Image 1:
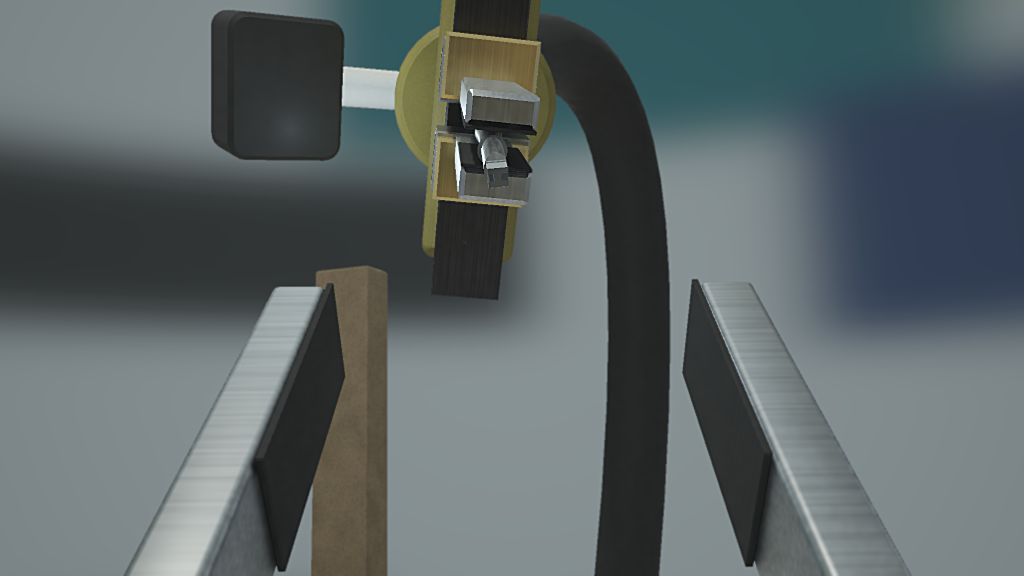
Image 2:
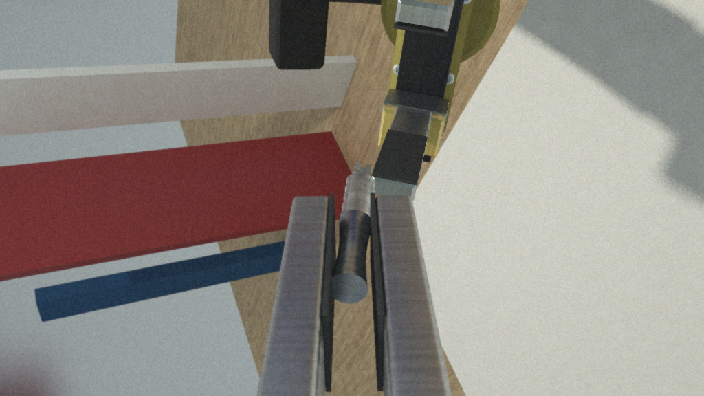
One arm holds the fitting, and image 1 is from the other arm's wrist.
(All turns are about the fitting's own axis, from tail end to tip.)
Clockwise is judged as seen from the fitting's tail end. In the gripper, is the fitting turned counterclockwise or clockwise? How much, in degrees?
11° clockwise
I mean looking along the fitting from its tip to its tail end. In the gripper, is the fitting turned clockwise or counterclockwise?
counterclockwise
